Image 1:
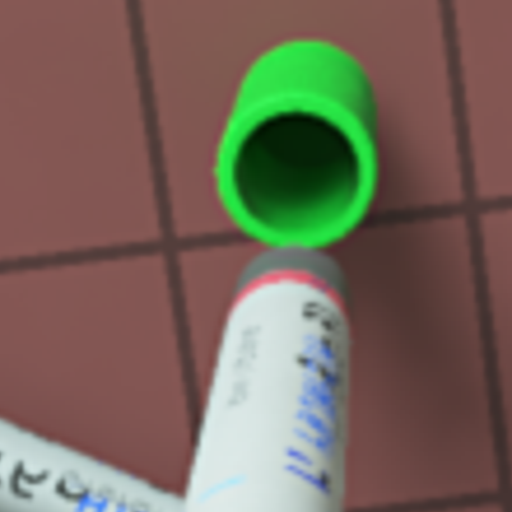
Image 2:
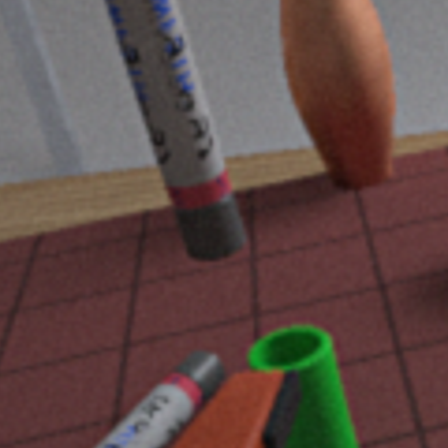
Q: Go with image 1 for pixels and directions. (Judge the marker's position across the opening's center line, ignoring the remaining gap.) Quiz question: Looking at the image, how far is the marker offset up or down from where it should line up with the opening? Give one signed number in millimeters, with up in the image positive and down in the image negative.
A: -8.8 mm

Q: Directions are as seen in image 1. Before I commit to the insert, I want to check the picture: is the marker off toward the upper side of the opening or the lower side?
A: It's off toward the lower side in the picture.

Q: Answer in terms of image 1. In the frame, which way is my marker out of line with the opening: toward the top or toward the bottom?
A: bottom
